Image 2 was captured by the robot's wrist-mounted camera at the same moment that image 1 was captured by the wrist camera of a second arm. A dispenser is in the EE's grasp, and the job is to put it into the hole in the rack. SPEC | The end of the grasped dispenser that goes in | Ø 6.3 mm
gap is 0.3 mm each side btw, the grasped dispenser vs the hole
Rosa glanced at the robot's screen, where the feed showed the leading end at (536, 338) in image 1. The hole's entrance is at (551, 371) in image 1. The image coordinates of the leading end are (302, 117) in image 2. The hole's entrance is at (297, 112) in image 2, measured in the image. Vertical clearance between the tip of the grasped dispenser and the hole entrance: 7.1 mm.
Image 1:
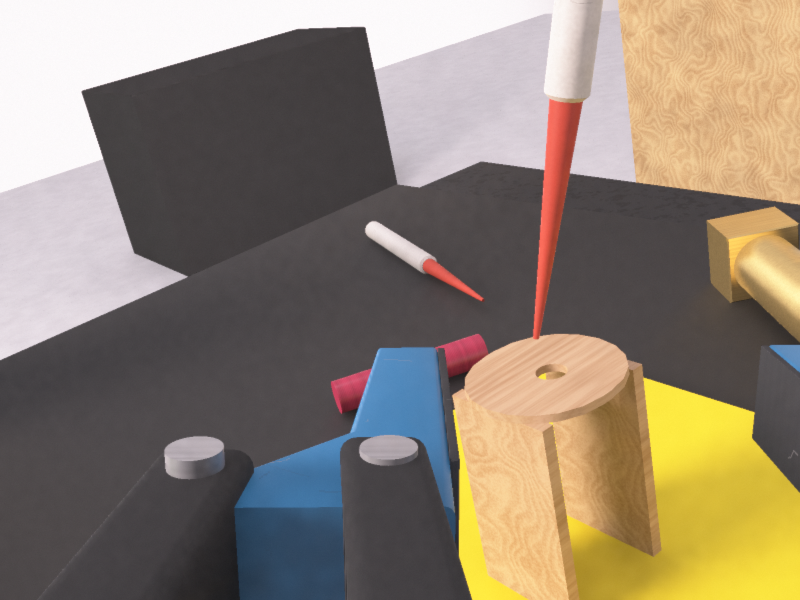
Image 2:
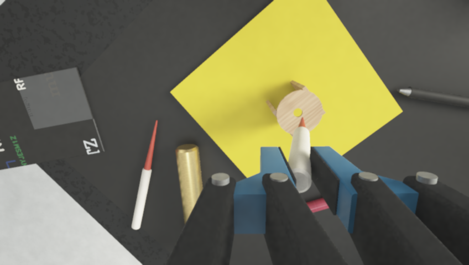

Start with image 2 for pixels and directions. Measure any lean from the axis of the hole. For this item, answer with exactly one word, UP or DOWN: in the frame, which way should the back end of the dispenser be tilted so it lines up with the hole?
DOWN
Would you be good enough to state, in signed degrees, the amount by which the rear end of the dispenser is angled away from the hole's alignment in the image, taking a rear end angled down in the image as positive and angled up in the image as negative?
-2°
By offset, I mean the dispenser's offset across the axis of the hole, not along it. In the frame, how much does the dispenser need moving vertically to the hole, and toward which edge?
2.4 mm, toward the top edge
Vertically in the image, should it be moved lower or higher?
Higher
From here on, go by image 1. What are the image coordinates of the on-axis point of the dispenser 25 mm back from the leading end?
(550, 227)
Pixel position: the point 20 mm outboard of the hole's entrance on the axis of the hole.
(538, 285)
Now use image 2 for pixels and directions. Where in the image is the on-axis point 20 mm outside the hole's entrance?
(304, 118)
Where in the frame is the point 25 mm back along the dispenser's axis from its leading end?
(302, 124)
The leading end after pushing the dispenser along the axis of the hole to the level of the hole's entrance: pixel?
(300, 115)
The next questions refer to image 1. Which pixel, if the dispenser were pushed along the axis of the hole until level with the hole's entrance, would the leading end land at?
(540, 367)
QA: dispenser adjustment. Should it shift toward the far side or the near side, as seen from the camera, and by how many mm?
Near side, 2.3 mm
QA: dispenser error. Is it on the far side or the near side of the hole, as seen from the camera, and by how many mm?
Far side, 2.3 mm
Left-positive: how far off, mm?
2.1 mm
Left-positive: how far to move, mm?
-2.1 mm
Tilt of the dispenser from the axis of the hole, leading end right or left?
left
